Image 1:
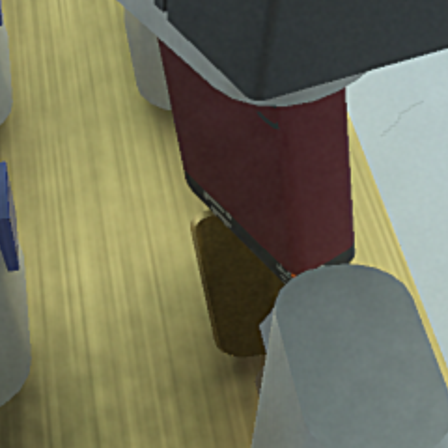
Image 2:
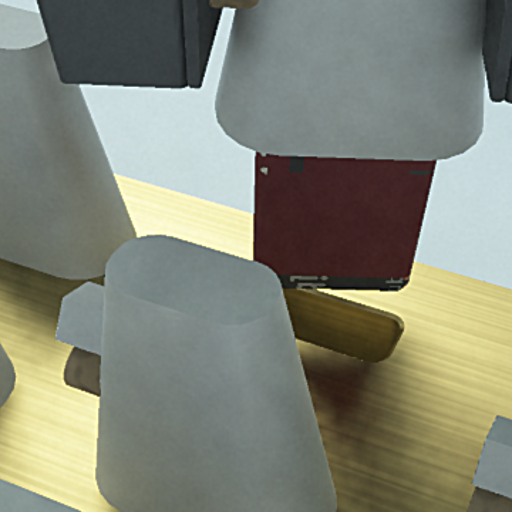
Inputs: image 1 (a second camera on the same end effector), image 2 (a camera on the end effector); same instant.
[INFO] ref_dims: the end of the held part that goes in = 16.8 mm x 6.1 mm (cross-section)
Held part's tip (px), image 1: (268, 221)
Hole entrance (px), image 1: (249, 275)
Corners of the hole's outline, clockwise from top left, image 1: (191, 214), (272, 204), (313, 344), (223, 356)
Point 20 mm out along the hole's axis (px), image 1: (243, 74)
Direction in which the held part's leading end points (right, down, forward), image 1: [0.14, 0.61, 0.78]
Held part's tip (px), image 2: (329, 268)
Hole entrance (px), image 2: (318, 317)
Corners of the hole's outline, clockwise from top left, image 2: (260, 274), (405, 319), (382, 363), (231, 315)
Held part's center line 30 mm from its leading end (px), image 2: (359, 33)
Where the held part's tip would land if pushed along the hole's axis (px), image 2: (328, 309)
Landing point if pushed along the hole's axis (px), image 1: (268, 277)

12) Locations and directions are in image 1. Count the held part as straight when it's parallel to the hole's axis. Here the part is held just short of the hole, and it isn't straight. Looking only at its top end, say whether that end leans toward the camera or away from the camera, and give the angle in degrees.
Toward the camera, 6.9°

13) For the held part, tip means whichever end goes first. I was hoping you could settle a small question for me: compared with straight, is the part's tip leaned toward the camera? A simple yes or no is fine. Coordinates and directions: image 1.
No

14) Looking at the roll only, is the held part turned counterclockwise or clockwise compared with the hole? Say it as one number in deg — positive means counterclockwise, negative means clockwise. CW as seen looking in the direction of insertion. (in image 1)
24.9

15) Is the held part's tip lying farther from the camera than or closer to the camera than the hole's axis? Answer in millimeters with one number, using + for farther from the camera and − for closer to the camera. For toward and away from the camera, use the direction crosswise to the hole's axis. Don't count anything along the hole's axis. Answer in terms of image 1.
0

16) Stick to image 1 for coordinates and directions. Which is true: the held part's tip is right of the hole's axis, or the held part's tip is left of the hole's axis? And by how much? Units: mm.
Right, 2 mm

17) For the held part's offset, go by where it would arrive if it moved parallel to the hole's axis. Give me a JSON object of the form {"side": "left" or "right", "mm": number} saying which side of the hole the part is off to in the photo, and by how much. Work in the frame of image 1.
{"side": "right", "mm": 2}

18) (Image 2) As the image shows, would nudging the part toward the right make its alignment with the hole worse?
Yes
